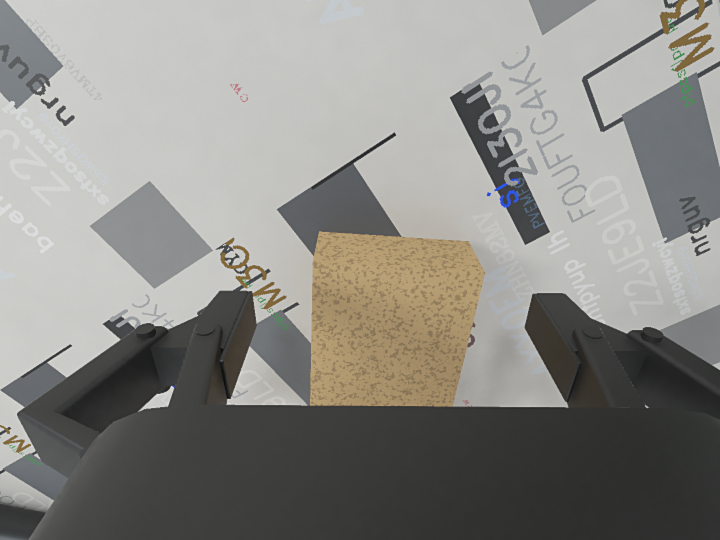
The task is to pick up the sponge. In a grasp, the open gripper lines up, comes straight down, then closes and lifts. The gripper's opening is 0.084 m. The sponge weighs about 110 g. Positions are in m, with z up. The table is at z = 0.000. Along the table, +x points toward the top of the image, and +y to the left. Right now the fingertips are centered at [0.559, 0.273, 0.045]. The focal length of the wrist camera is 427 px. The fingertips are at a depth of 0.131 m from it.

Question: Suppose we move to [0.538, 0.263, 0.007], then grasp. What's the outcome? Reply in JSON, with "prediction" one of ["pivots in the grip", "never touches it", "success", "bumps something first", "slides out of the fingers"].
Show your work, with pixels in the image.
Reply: Open fingertips: [305, 297] and [510, 298]
Their height above the table: 0.007 m
Way in: clear.
The fingers overlap it by 0.019 m from their tips.
Width at the pads: 0.060 m
Once gripped, the pads press on it about 5° from head-on.
Weight: about 110 g
Center of mass: [384, 347], 0.021 m horizontally from the middle of where it's gripped
The pads can hold that.
Answer: {"prediction": "success"}

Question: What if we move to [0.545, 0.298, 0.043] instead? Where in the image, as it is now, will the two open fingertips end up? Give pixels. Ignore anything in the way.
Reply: [185, 339] and [441, 341]
